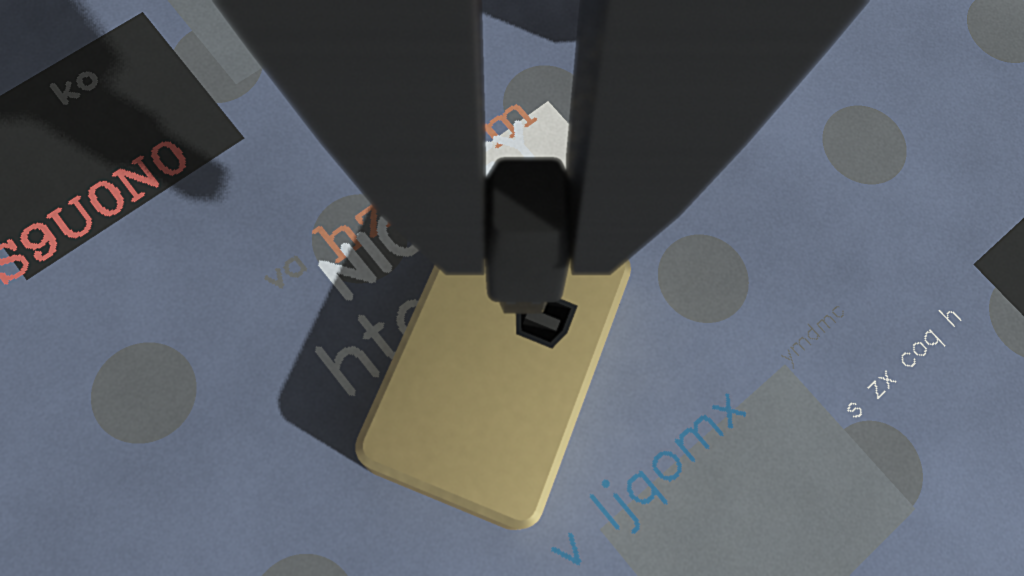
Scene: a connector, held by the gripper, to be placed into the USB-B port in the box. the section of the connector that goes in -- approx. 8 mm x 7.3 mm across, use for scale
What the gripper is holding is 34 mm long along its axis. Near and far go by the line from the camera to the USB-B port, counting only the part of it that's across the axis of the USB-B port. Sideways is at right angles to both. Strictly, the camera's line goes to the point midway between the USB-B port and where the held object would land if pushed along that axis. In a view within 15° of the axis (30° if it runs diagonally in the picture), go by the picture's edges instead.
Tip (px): [522, 290]
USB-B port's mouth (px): [543, 318]
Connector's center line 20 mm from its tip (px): [526, 239]
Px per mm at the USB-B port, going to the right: 5.2
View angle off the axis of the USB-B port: 16°
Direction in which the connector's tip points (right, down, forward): [0.00, 0.31, 0.95]
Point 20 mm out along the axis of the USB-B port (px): [558, 288]
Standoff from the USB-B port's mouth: 37 mm
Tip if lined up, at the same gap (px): [574, 255]
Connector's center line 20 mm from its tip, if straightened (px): [539, 244]
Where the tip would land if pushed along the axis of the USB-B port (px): [503, 345]
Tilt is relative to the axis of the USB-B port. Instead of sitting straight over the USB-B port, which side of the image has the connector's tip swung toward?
Right
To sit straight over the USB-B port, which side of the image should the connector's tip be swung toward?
Left
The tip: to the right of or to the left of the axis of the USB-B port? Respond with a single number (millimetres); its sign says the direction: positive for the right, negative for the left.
-5
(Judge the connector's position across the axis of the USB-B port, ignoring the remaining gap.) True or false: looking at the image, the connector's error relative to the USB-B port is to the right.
False
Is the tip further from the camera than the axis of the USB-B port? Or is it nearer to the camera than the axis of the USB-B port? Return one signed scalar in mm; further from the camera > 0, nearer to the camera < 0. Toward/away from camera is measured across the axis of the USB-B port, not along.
-8
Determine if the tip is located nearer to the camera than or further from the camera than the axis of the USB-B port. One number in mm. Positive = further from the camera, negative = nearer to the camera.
-8
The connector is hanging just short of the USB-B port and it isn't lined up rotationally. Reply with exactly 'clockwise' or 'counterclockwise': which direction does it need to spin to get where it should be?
clockwise
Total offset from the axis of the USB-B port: 10 mm
